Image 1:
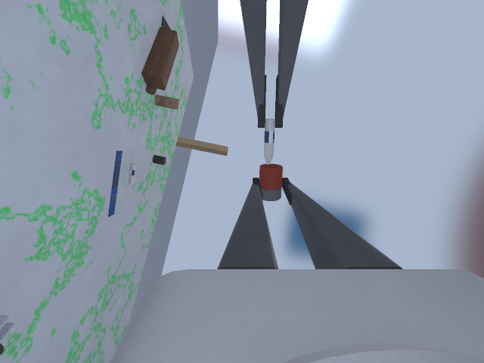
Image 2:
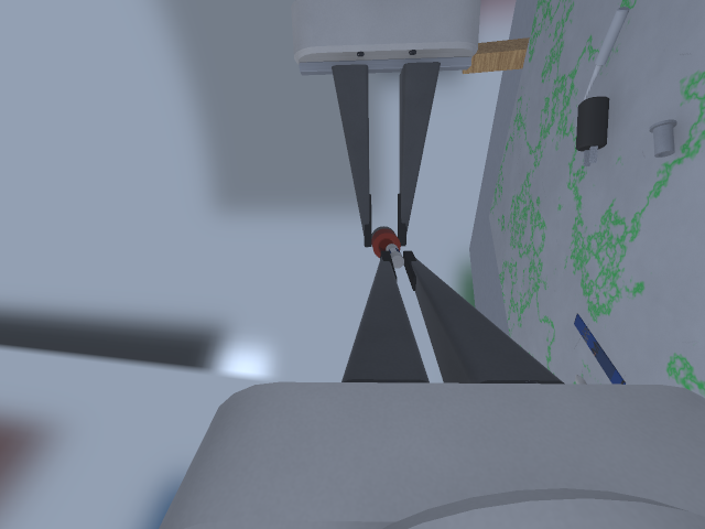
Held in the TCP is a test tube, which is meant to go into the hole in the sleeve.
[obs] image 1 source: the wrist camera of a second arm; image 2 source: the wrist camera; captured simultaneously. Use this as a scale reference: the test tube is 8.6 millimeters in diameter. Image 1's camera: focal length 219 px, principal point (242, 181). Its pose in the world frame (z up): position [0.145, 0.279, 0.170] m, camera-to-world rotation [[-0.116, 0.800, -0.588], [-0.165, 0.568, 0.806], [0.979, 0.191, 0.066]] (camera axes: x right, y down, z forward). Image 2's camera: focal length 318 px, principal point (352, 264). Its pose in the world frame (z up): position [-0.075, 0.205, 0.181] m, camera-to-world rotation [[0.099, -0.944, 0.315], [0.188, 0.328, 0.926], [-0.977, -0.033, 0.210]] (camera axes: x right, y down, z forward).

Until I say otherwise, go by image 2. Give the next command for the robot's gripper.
Move the test tube 3 mm left. Then guide it straight in.
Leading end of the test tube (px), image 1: (268, 164)
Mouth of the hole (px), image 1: (271, 166)
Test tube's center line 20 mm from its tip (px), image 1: (269, 142)
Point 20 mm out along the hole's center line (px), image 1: (272, 144)
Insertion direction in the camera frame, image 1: [0.00, 0.95, 0.32]
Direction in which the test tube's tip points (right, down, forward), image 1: [0.00, 0.95, 0.32]
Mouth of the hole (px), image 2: (386, 246)
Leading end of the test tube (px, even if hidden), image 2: (390, 247)
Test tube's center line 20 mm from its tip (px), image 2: (393, 254)
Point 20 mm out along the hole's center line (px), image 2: (389, 253)
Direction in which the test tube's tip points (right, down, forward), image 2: [0.01, -0.29, 0.96]
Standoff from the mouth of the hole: 2 mm
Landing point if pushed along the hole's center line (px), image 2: (390, 246)
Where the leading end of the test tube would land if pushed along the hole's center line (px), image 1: (268, 166)
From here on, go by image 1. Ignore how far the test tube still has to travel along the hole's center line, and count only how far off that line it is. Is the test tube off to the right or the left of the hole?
It's off to the left.
